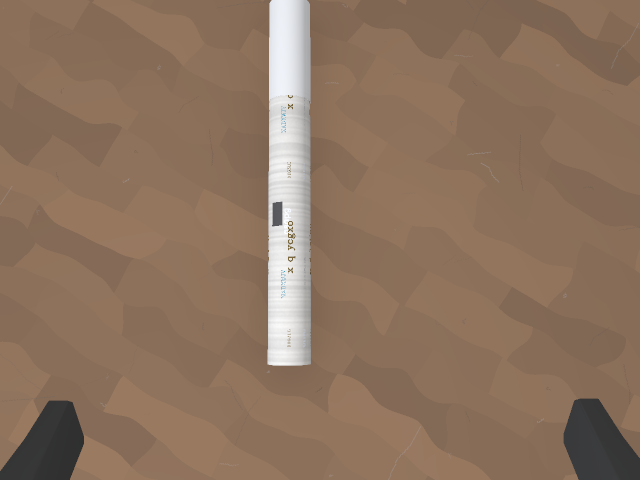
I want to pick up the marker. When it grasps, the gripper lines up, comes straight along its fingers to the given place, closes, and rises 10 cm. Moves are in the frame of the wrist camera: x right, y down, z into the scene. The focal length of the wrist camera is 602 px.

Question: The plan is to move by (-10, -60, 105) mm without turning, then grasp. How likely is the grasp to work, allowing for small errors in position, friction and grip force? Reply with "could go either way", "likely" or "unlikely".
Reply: could go either way
